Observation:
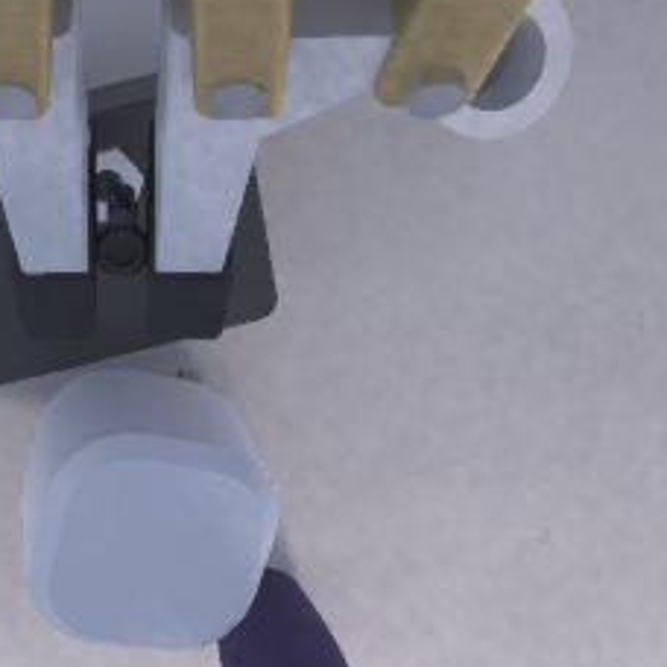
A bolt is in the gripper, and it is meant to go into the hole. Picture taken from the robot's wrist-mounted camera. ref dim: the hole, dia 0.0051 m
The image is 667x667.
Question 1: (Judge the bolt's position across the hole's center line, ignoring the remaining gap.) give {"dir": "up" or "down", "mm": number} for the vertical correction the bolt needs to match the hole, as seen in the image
{"dir": "down", "mm": 3}

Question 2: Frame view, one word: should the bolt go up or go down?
down

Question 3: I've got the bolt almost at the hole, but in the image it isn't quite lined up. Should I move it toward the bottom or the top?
bottom

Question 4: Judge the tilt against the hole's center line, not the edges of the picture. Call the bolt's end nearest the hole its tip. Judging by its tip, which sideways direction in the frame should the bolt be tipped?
Left
